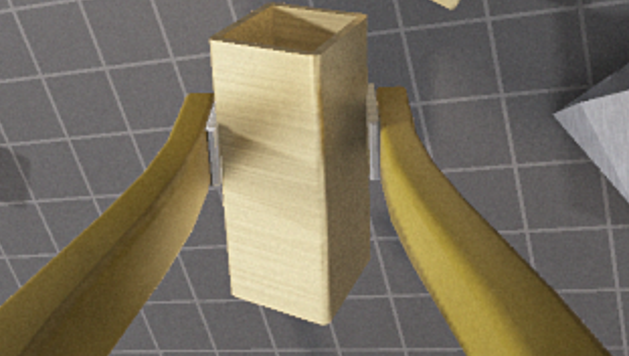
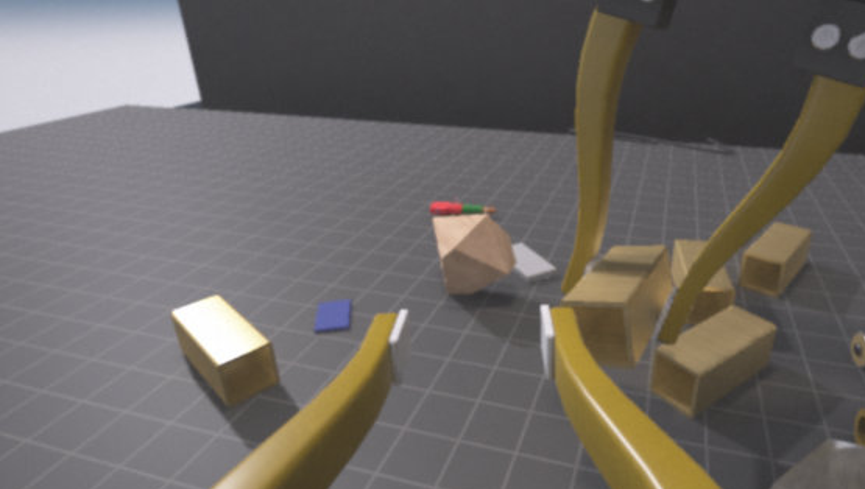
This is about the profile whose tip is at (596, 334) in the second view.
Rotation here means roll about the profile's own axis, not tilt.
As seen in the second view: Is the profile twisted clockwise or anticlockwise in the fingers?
Anticlockwise
